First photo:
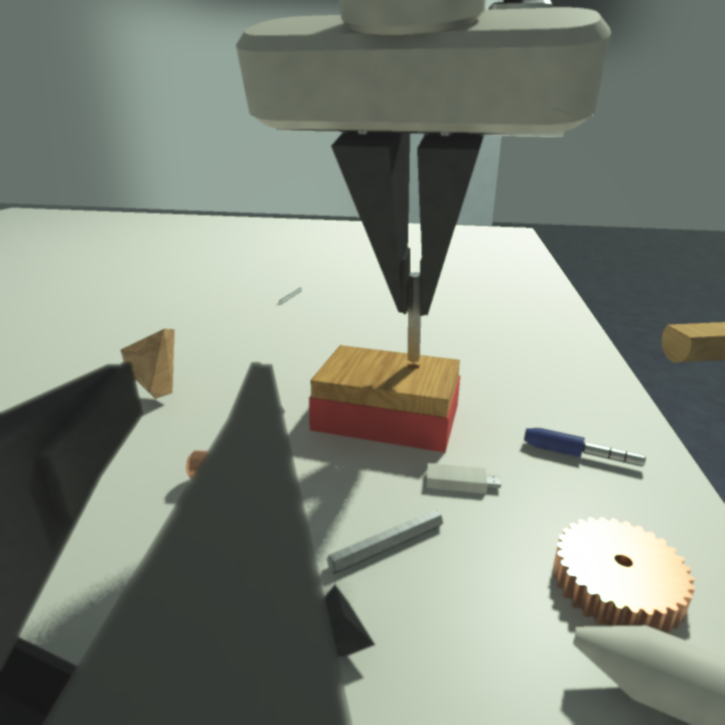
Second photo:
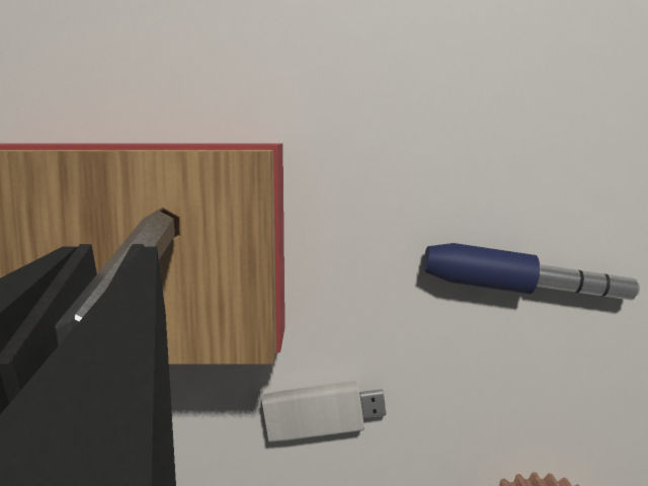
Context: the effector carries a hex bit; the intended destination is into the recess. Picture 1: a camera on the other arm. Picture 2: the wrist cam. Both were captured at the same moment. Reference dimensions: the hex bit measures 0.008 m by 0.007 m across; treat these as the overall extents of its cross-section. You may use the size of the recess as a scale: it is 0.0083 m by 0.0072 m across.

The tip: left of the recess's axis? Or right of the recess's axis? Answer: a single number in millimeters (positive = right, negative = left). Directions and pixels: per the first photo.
0.2
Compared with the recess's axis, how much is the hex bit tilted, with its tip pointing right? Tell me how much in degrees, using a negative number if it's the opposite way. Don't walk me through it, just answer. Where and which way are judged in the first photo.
1
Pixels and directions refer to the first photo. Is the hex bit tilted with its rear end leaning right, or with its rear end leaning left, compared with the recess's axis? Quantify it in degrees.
Left, 1°
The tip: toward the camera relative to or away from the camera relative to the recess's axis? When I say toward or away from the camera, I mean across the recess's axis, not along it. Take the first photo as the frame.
Away
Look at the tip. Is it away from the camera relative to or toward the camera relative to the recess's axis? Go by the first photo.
Away
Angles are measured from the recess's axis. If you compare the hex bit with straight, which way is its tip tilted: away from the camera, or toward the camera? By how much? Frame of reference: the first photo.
Away from the camera, 10 degrees
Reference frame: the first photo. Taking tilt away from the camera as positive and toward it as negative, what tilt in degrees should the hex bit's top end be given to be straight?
+10°
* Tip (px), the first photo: (413, 359)
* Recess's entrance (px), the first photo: (412, 366)
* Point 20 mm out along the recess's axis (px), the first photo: (414, 334)
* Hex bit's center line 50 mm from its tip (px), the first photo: (415, 281)
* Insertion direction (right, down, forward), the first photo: [-0.01, 0.91, 0.42]
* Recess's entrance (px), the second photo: (163, 227)
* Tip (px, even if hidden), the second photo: (159, 225)
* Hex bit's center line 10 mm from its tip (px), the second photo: (148, 240)
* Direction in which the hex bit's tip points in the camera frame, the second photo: [-0.01, -0.35, 0.94]
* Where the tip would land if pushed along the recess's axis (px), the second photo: (163, 223)
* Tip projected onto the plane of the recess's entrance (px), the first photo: (413, 365)
